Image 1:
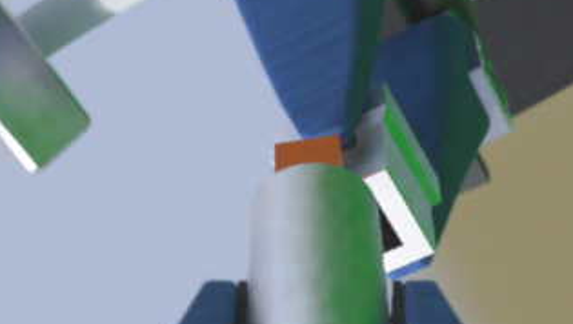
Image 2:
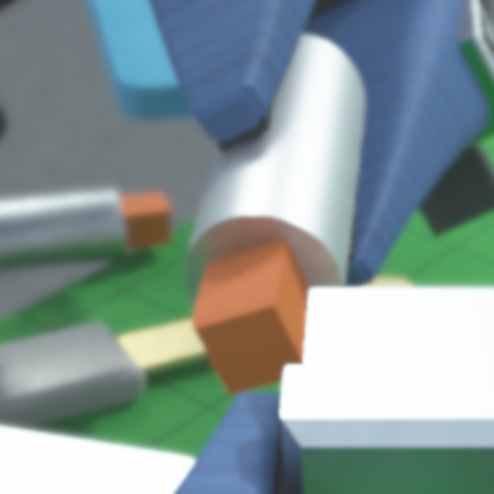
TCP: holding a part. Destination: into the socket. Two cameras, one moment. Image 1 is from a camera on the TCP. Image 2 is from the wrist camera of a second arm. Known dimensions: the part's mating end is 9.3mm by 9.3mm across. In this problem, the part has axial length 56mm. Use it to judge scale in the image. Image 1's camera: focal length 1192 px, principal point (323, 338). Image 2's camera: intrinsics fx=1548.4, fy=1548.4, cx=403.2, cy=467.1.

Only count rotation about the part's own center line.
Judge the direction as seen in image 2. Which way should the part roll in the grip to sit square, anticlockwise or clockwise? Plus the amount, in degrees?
Anticlockwise, 8°

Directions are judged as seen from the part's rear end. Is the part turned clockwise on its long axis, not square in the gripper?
No

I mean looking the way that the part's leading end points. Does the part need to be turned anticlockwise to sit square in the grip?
No

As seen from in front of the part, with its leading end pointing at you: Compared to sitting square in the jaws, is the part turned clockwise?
Yes
